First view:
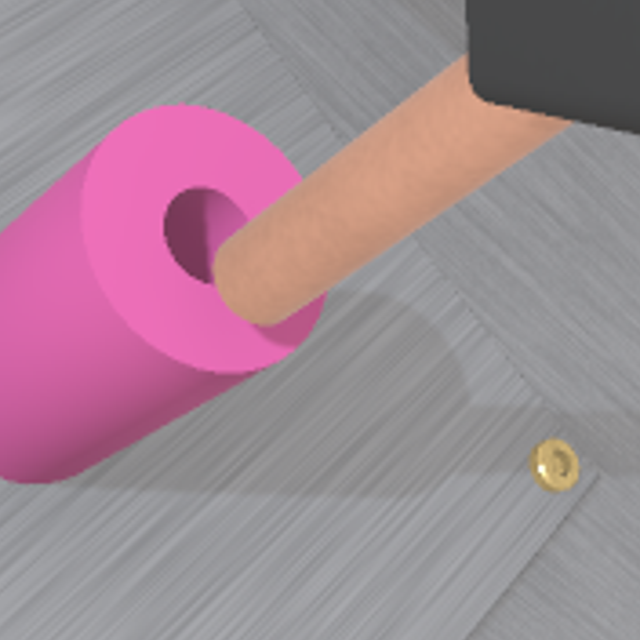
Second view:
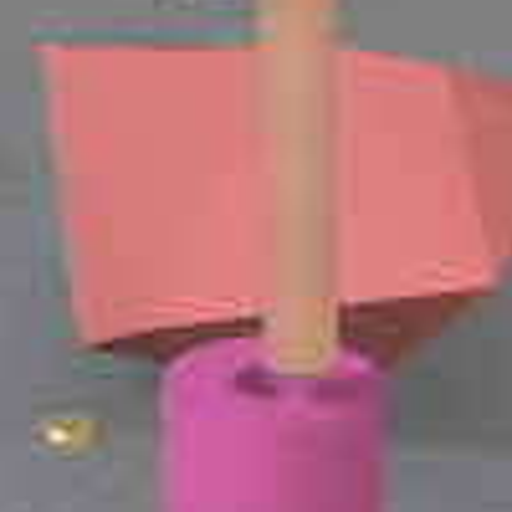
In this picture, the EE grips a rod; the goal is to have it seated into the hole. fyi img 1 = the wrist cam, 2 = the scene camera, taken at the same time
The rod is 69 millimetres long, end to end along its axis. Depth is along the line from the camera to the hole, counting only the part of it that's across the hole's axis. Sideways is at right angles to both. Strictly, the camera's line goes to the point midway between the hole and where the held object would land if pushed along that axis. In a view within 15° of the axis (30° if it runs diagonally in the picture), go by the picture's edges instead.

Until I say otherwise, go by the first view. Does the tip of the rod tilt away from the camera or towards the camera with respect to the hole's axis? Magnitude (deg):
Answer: towards, 1°
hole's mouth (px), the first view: [209, 235]
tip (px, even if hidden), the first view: [252, 281]
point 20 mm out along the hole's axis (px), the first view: [355, 130]
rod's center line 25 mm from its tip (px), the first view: [452, 136]
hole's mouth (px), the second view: [271, 381]
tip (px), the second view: [300, 366]
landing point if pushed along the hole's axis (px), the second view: [300, 399]
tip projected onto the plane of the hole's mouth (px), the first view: [229, 296]

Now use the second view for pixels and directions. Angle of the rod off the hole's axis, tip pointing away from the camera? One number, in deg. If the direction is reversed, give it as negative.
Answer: -2

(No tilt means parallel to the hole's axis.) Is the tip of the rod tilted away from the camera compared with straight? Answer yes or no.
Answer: no
